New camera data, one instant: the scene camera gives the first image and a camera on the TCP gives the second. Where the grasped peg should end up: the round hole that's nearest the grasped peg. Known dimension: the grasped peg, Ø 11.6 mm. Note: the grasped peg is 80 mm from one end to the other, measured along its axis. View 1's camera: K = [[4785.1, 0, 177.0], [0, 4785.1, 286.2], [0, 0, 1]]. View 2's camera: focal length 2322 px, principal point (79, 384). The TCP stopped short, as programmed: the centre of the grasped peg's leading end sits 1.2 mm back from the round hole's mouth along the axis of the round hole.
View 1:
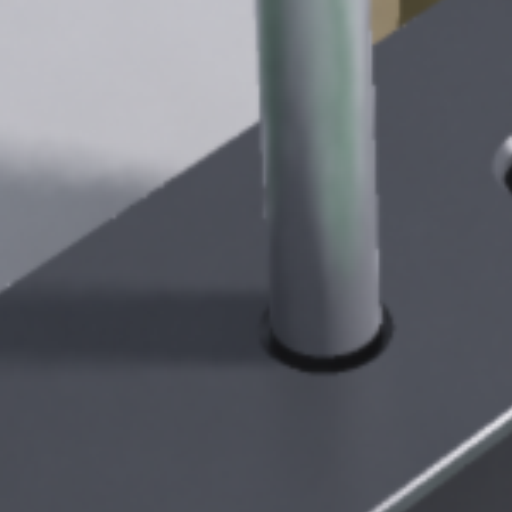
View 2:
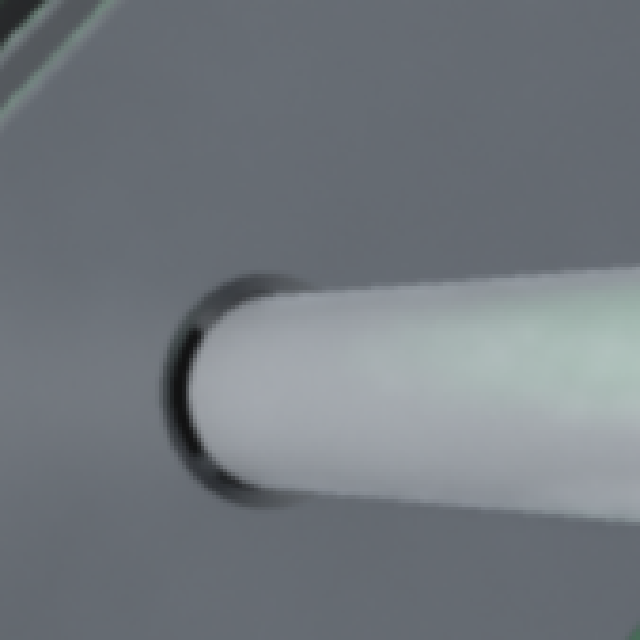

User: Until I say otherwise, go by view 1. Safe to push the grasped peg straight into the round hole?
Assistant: Yes. It's lined up and straight, so push it straight in.
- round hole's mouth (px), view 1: (325, 328)
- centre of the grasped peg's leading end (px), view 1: (325, 320)
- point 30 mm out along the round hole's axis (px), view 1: (316, 108)
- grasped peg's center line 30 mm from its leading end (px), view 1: (316, 99)
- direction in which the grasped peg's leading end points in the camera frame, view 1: [0.05, 0.76, 0.65]
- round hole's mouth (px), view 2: (268, 391)
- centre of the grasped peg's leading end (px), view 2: (276, 392)
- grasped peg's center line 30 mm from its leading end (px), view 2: (551, 394)
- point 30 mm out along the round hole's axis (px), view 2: (537, 392)
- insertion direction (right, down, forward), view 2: [-0.37, 0.00, 0.93]
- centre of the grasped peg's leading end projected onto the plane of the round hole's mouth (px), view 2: (268, 392)
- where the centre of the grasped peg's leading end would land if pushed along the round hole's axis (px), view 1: (325, 328)
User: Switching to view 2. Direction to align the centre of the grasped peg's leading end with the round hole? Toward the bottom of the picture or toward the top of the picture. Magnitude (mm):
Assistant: 0.0 mm
